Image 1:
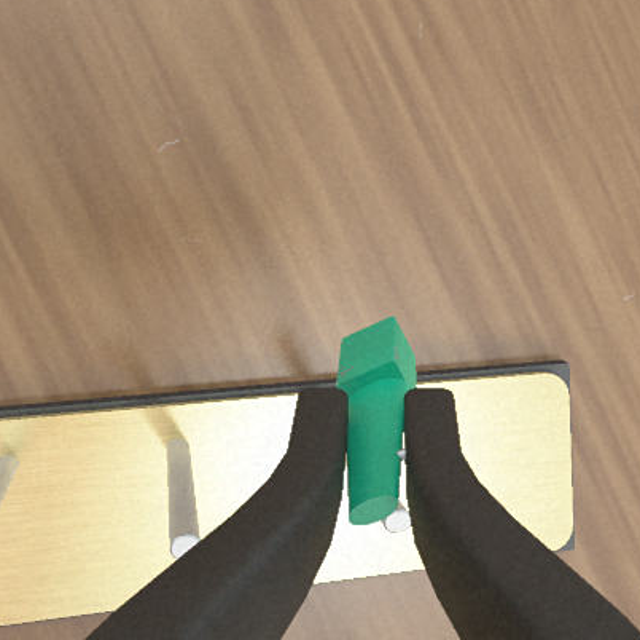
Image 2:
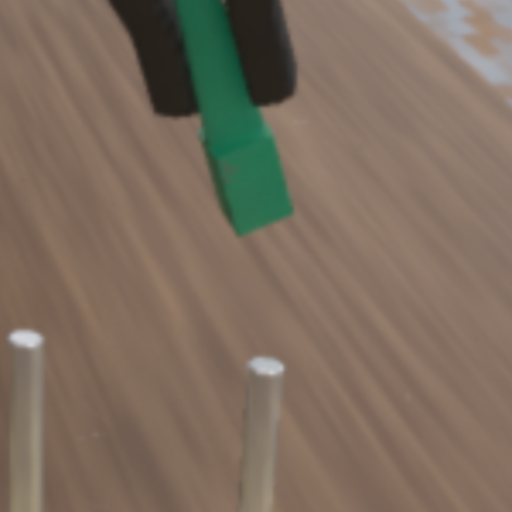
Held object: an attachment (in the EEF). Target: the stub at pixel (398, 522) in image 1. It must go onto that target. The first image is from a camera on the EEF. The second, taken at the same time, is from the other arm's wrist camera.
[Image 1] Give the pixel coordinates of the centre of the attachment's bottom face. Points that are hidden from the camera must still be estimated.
(378, 348)
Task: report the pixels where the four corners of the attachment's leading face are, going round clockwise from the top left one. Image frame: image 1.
(340, 338), (394, 314), (416, 357), (362, 381)
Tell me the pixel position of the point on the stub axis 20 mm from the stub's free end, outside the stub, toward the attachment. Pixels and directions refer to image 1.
(427, 564)
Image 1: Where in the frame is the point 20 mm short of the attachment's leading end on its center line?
(376, 401)
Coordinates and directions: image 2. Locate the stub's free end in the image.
(265, 364)
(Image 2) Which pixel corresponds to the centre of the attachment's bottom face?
(257, 212)
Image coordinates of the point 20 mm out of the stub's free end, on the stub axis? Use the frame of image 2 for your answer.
(273, 256)
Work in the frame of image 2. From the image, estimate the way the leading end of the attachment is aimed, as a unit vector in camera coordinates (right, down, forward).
[0.34, 0.73, 0.59]
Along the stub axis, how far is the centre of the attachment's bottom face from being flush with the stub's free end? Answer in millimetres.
8.6 mm
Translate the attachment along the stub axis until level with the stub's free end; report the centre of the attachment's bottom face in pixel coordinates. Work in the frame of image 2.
(254, 254)
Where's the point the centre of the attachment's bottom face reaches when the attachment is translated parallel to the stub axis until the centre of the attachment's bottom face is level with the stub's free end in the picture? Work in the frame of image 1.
(368, 339)
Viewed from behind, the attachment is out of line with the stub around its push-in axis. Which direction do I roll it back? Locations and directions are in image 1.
Clockwise
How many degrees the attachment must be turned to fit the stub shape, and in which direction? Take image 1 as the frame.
26° clockwise
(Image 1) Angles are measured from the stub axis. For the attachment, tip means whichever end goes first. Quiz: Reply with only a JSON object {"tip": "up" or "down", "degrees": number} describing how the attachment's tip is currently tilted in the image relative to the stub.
{"tip": "up", "degrees": 14}
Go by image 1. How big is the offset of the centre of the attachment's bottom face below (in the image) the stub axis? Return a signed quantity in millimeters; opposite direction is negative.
-34.5
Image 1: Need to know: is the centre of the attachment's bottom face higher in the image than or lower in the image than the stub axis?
higher
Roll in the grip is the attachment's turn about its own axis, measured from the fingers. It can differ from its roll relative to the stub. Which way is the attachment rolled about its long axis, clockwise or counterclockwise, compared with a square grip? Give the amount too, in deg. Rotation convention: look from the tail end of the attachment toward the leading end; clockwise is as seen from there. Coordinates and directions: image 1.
26° counterclockwise
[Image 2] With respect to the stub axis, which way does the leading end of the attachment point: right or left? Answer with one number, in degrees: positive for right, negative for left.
14
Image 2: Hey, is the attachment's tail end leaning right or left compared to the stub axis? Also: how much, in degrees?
14° left
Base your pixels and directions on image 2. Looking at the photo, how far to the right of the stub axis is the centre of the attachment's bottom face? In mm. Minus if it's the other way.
-3.2
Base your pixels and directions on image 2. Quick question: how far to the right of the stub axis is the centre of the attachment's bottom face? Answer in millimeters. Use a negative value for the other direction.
-3.2
